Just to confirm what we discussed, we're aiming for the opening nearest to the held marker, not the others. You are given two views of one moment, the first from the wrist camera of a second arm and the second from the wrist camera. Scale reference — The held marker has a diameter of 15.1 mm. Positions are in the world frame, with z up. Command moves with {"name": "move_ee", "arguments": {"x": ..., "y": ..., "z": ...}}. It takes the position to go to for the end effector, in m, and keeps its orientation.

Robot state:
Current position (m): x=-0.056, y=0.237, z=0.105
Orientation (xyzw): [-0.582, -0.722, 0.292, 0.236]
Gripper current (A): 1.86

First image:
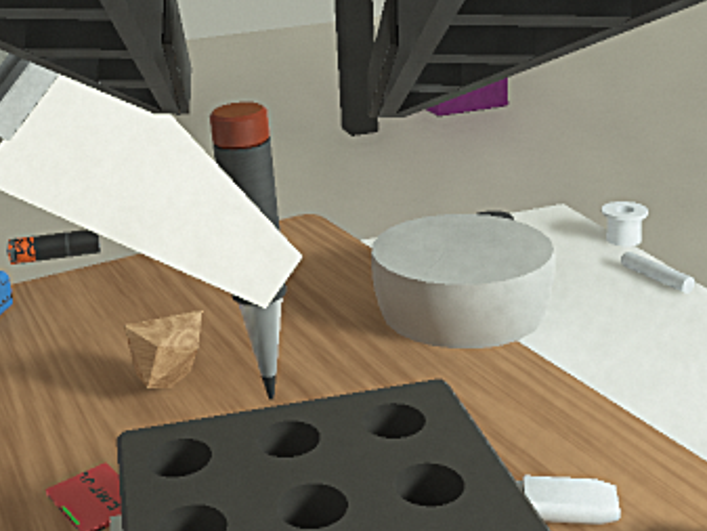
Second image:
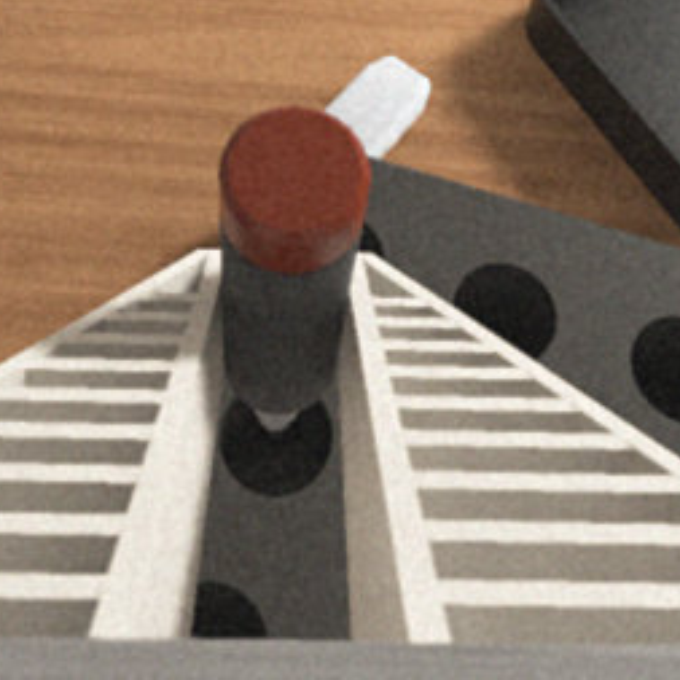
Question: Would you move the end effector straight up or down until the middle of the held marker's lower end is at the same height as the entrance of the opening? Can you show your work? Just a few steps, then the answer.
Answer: Now at x=-0.056, y=0.237, z=0.105
Move by x=0.000, y=0.000, z=-0.015
x: -0.056 + 0.000 = -0.056
y: 0.237 + 0.000 = 0.237
z: 0.105 - 0.015 = 0.090
Answer: {"name": "move_ee", "arguments": {"x": -0.056, "y": 0.237, "z": 0.090}}
